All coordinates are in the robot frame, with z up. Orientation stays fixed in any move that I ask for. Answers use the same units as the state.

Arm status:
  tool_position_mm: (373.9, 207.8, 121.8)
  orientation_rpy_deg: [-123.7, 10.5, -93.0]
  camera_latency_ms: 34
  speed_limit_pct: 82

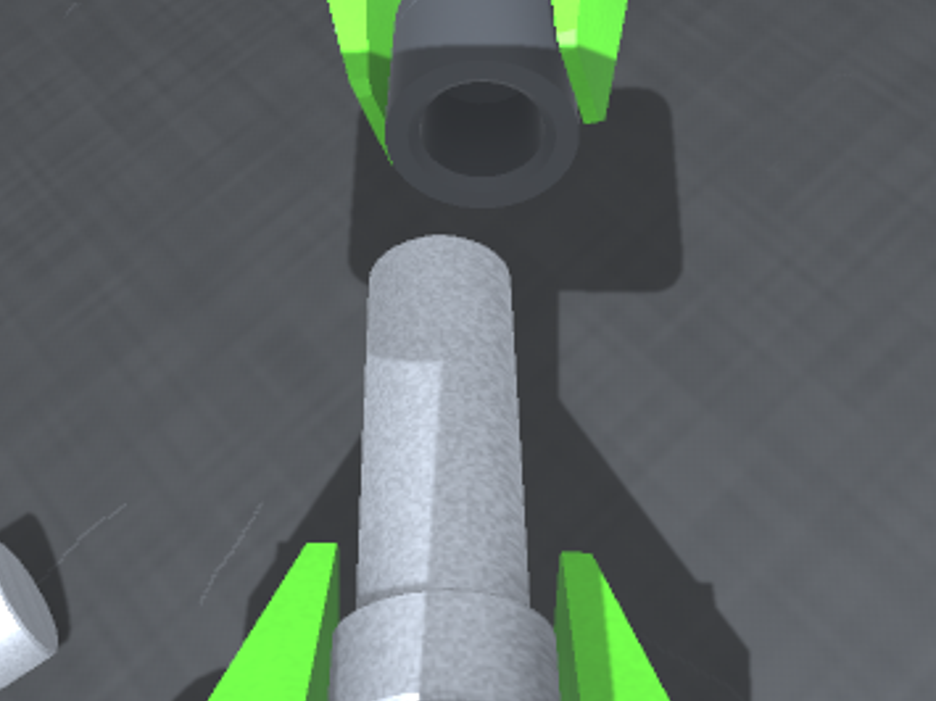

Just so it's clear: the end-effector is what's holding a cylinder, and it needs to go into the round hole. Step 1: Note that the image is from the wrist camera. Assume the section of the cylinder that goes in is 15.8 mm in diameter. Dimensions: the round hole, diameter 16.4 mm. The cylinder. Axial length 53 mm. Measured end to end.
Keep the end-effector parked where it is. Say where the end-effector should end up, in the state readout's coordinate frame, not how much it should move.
(373.9, 207.8, 121.8)
